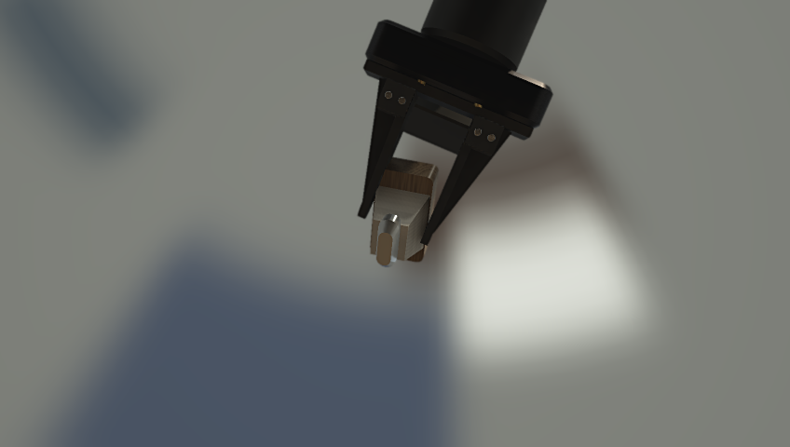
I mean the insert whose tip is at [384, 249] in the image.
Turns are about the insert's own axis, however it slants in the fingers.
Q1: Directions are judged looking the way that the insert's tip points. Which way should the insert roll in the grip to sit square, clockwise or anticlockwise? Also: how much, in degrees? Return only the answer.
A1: Anticlockwise, 14°
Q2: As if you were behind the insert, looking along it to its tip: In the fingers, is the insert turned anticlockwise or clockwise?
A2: Clockwise
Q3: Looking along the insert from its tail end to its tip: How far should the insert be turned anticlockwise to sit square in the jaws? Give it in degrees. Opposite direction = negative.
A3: 14
